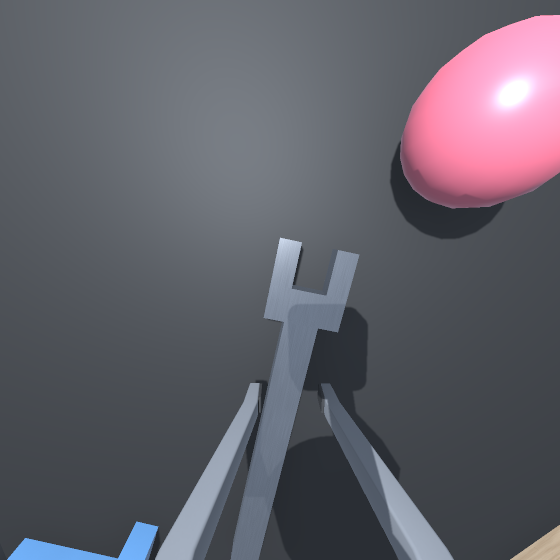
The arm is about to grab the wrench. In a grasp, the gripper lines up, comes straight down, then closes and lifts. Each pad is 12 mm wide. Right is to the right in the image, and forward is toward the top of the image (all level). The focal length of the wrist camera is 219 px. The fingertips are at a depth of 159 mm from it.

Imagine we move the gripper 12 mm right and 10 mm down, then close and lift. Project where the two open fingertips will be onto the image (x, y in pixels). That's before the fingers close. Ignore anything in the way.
(278, 380) and (330, 380)

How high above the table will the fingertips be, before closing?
5 mm

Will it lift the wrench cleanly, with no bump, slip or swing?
No
